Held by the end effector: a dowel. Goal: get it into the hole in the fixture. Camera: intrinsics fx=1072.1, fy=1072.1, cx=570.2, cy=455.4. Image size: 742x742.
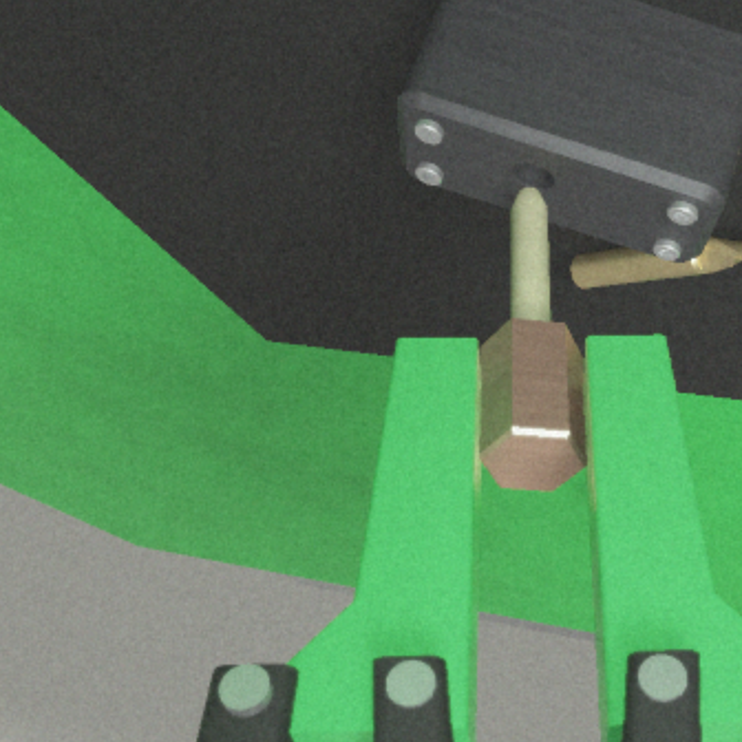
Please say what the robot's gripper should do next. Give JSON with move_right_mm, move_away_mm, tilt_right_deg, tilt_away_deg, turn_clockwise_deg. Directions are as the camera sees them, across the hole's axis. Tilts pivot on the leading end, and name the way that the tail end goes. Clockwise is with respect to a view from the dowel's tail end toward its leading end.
{"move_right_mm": -0.4, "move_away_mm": -2.0, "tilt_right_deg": -13, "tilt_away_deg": 23, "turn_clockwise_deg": 0}
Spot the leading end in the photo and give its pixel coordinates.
x=529, y=197
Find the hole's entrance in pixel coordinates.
x=533, y=177
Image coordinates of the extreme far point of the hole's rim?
x=529, y=187
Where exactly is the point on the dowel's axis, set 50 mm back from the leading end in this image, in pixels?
x=533, y=461
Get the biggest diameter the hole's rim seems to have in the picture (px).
43 px
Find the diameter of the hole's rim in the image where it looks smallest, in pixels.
23 px
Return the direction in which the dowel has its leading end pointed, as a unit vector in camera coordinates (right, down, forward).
[-0.03, -0.79, 0.61]
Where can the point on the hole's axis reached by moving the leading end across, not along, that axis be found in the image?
x=529, y=189
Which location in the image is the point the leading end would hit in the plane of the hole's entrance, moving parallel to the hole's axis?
x=533, y=184
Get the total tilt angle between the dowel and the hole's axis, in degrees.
26 deg
